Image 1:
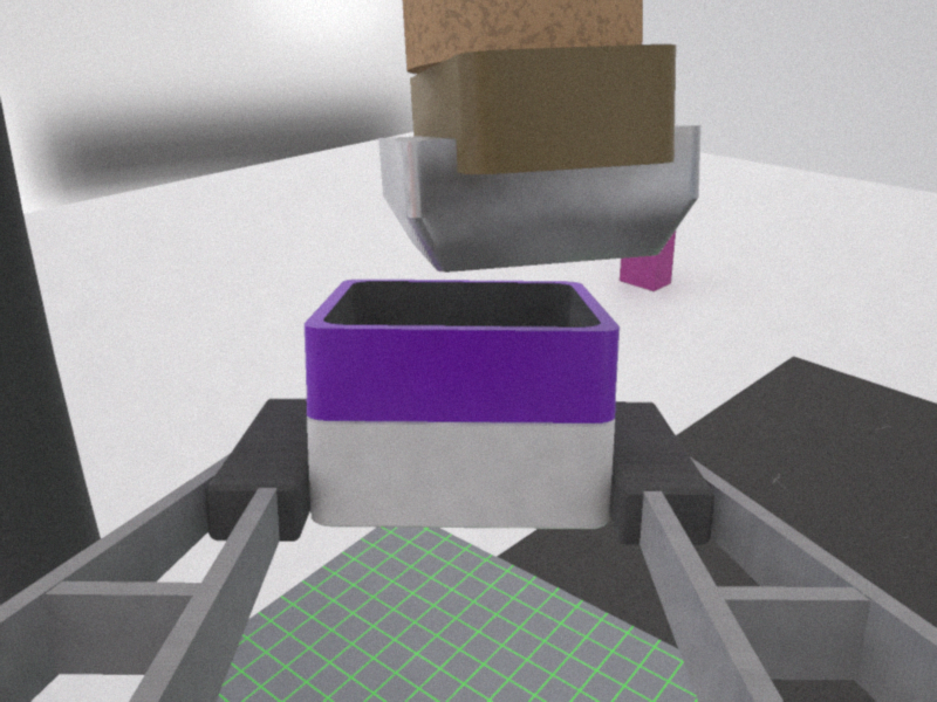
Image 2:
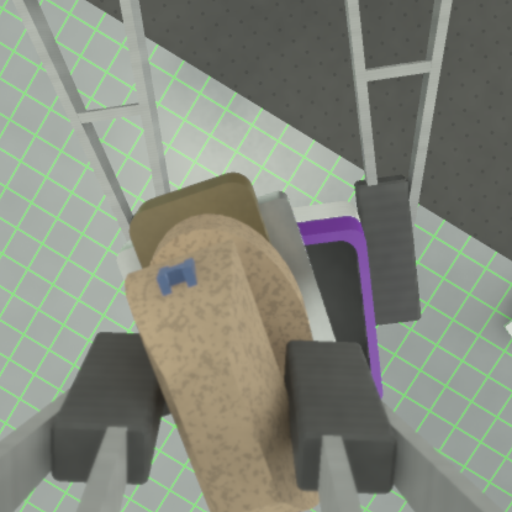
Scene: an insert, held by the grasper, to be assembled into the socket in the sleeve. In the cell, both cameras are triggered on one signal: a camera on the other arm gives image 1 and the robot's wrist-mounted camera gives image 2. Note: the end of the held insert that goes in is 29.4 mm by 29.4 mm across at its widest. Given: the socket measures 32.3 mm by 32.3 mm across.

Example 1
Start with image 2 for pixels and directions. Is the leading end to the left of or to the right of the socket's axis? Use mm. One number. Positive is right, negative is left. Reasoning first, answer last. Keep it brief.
Leading end at [230, 286], socket at [280, 330]
Gap along the axis ≈ 8.5 mm
Pushed straight in, it lands at [233, 272]
Its miss has a component of 53.3 px left
Scale that way ≈ 5.29 px/mm
Offset = 53.3 / 5.29 = 10.1 mm
Answer: -10.1

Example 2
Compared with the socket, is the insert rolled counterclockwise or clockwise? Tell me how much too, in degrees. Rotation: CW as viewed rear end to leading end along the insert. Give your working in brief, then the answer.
Across its leading end, its midline runs from [168, 306] to [293, 265]
Matched to the socket, that would run from [165, 295] to [296, 276]
So it's rolled about 10° counterclockwise
Answer: 10° counterclockwise

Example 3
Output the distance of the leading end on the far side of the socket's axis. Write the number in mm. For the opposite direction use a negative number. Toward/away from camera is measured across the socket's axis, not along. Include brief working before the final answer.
Image 2: leading end at [230, 286], socket at [280, 330]
Image 1: leading end at [525, 248], socket at [462, 300]
Let g be the gap along the axis, d the offset away from image 2's camera, and s the offset to the right in image 2
s ≈ -10.1 mm
In image 2 it looks -7.5 mm out along the axis: 0.36 g + 0.93 d + 0.08 s = -7.5
In image 1 it looks 6.1 mm out along the axis: 0.98 g + 0.17 d + 0.04 s = 6.1
Solving: g = 8.5 mm, d = -10.5 mm
Answer: -10.5

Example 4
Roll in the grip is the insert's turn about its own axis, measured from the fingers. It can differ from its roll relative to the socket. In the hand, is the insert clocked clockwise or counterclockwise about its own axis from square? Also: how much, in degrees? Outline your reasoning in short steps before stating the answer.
Across its leading end, its midline runs from [168, 306] to [293, 265]
Square in the fingers, that would run from [164, 283] to [296, 289]
So it's rolled about 21° counterclockwise
Answer: 21° counterclockwise

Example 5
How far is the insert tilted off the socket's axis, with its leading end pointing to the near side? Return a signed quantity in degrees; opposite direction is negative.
-3

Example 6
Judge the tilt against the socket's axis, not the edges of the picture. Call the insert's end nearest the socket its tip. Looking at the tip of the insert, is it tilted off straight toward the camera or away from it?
Away
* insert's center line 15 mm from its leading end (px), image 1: [520, 111]
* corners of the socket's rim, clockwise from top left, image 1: [355, 280], [569, 282], [605, 327], [318, 324]
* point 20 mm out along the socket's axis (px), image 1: [463, 144]
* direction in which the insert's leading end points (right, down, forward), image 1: [0.05, 0.96, 0.27]
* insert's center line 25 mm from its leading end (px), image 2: [228, 332]
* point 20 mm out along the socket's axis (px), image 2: [279, 373]
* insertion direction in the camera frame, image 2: [0.05, -0.31, 0.95]
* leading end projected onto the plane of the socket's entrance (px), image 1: [523, 320]

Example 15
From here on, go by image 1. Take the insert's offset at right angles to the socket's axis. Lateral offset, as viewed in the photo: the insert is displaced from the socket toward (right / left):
Right

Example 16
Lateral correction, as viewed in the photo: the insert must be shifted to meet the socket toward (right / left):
Left
